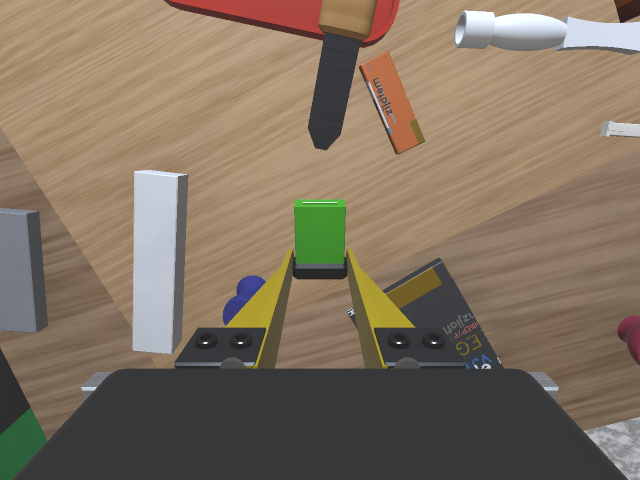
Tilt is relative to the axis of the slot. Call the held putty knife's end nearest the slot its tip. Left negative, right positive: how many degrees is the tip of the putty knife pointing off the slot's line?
-11°
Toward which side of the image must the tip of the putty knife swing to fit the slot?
Right
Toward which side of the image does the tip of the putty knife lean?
Left
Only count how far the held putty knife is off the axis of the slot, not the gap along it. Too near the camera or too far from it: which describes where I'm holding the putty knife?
Too far from it.
